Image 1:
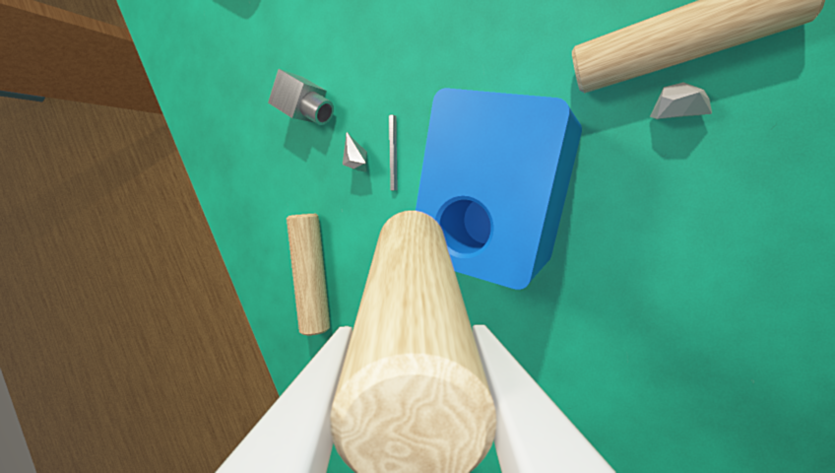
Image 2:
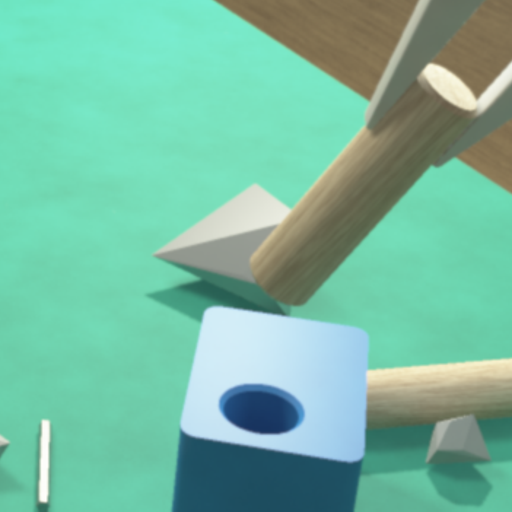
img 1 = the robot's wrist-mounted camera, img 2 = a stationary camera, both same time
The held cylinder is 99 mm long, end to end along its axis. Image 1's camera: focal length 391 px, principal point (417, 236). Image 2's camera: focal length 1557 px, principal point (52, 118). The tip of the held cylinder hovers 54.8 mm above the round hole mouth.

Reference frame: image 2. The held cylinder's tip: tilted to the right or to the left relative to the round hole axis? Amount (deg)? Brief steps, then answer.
Tip at (276, 282)
50 mm back along its center line: (360, 187)
If it were straight, that would be at (292, 158)
The difference has a component of 71.3 px to the right
At about 2.96 px/mm, that's 71.3 / 2.96 = 24.1 mm
Its tail end leans asin(24.1 / 50) = 29° that way, so its tip points to the left
Final answer: 29° left

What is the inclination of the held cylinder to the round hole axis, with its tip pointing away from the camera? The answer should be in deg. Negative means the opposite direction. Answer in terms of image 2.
4

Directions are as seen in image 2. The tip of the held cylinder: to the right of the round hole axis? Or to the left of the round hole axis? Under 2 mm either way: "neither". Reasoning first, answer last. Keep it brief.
Tip at (276, 282), round hole at (261, 408)
Gap along the axis ≈ 54.8 mm
Pushed straight in, it lands at (259, 408)
Its miss has a component of 1.9 px to the left
Scale that way ≈ 2.71 px/mm
Offset = 1.9 / 2.71 = 0.7 mm
Final answer: neither

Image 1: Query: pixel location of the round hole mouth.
(462, 227)

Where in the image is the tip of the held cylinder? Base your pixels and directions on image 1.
(411, 241)

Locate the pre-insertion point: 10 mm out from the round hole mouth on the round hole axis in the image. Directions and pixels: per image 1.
(455, 229)

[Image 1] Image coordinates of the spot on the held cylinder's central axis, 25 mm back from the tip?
(411, 263)

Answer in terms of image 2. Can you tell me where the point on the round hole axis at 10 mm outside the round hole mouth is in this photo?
(264, 386)

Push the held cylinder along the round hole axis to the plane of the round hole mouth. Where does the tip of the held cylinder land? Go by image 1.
(461, 227)
